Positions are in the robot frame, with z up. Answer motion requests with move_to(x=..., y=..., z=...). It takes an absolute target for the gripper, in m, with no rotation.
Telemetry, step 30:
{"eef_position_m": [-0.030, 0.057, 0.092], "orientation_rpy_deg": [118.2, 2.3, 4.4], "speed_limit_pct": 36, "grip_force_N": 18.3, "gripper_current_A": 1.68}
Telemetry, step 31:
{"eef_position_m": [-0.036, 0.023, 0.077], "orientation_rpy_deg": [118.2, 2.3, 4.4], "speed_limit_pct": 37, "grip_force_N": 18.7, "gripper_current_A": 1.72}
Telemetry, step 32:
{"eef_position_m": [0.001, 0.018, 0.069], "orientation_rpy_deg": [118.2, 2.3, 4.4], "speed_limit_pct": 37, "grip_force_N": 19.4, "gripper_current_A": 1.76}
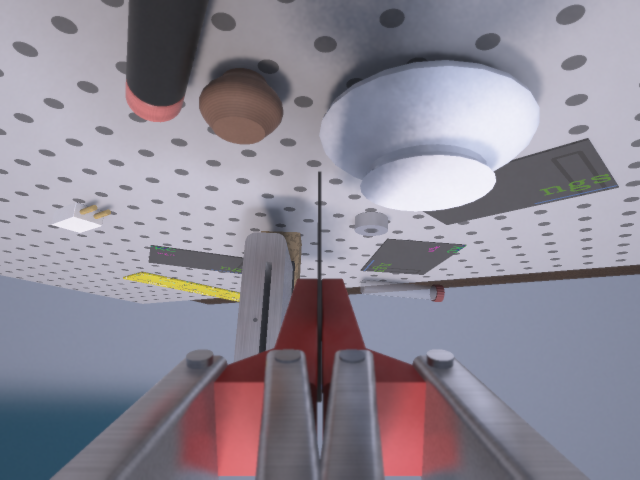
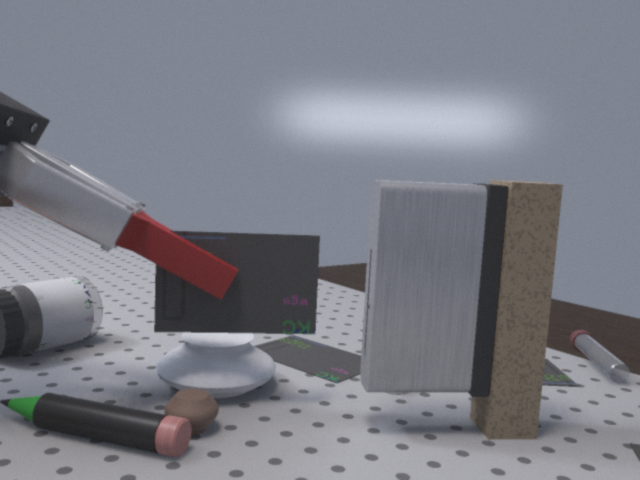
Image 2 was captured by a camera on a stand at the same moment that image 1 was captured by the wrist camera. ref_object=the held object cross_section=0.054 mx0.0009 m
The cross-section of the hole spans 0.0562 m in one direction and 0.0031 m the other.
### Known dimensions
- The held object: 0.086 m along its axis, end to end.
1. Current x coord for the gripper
0.001
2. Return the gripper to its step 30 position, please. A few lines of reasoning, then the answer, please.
Now at [0.001, 0.018, 0.069]
Move by [-0.031, 0.039, 0.023]
x: 0.001 - 0.031 = -0.030
y: 0.018 + 0.039 = 0.057
z: 0.069 + 0.023 = 0.092
=> move_to(x=-0.030, y=0.057, z=0.092)
